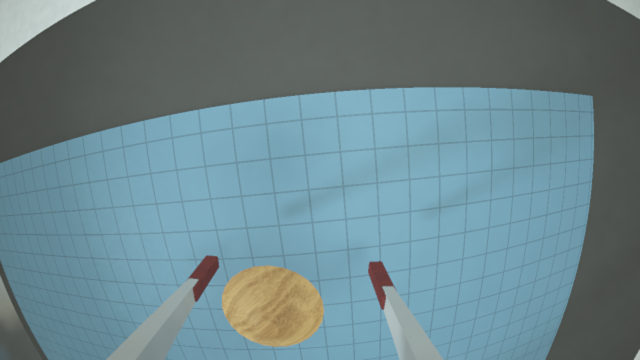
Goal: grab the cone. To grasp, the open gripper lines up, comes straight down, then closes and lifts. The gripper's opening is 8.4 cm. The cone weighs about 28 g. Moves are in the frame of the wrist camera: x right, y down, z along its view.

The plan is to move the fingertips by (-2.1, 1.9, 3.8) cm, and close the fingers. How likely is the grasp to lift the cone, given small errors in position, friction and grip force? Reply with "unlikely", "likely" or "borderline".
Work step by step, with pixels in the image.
Open fingertips: (211, 271) and (328, 277)
Their height above the table: 0.3 cm
Way in: clear.
The fingers overlap it by 0.4 cm from their tips.
They meet a corner or a slope.
That's too steep for friction to hold.
Answer: unlikely

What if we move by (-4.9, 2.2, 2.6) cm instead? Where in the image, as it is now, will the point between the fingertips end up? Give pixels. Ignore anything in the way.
(224, 282)

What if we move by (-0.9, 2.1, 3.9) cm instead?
(285, 278)
